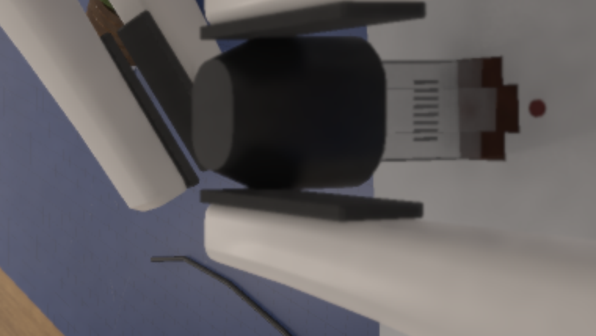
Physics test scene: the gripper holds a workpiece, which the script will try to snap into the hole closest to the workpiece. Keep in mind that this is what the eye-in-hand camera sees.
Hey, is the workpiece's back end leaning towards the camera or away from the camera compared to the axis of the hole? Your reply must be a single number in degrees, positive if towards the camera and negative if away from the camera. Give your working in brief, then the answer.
Leading end at [461, 109]
30 mm back along its center line: [238, 114]
If it were straight, that would be at [234, 129]
The difference has a component of 3.9 px towards the camera
At about 4.58 px/mm, that's 3.9 / 4.58 = 0.9 mm
Its back end leans asin(0.9 / 30) = 2° that way, so its leading end points away from the camera
Answer: +2
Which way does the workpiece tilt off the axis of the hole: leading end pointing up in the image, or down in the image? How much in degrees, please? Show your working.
Leading end at [461, 109]
30 mm back along its center line: [238, 114]
If it were straight, that would be at [234, 129]
The difference has a component of 14.7 px up in the image
At about 8.74 px/mm, that's 14.7 / 8.74 = 1.7 mm
Its back end leans asin(1.7 / 30) = 3° that way, so its leading end points down in the image
Answer: 3° down
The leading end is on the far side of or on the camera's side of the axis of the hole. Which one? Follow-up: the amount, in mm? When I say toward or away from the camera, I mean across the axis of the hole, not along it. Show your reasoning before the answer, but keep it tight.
Leading end at [461, 109], hole at [480, 109]
Gap along the axis ≈ 1.1 mm
Pushed straight in, it lands at [469, 109]
Its miss has a component of 11.2 px away from the camera
Scale that way ≈ 6.24 px/mm
Offset = 11.2 / 6.24 = 1.8 mm
Answer: 1.8 mm to the far side
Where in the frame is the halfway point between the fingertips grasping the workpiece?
[233, 114]
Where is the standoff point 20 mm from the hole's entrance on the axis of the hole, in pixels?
[330, 122]
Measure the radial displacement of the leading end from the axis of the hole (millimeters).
1.8
